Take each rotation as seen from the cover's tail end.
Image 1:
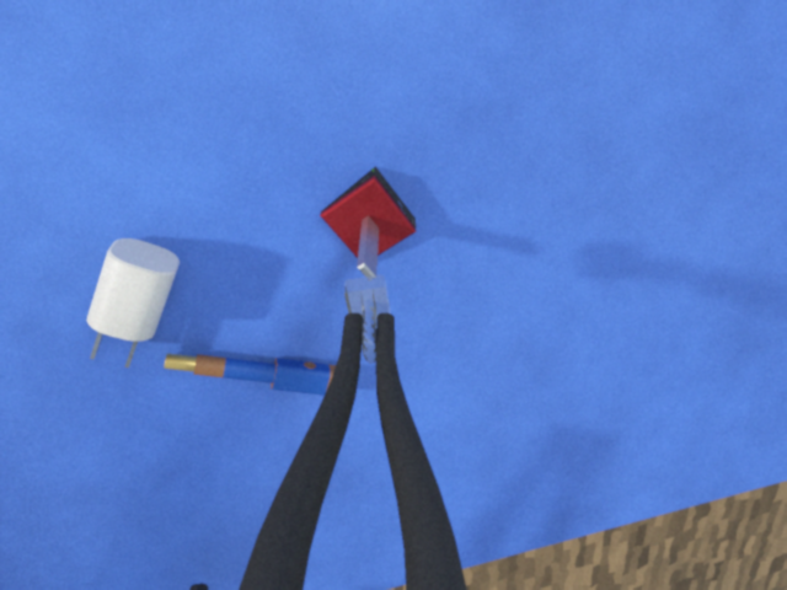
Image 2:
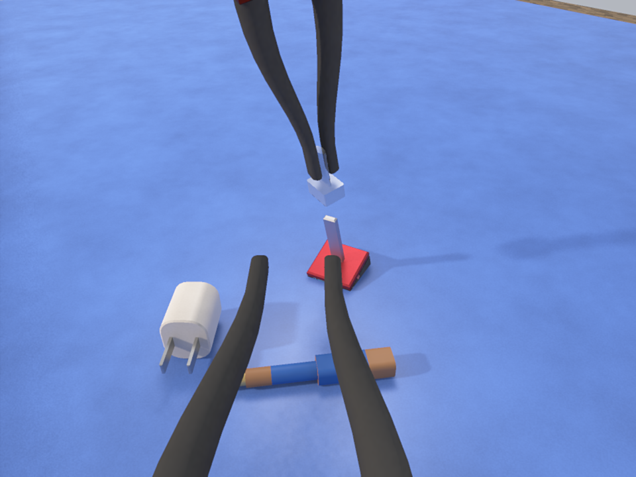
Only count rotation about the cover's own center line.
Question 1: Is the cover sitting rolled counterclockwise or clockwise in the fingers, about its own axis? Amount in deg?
8° counterclockwise
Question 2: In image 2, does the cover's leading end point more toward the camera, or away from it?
away
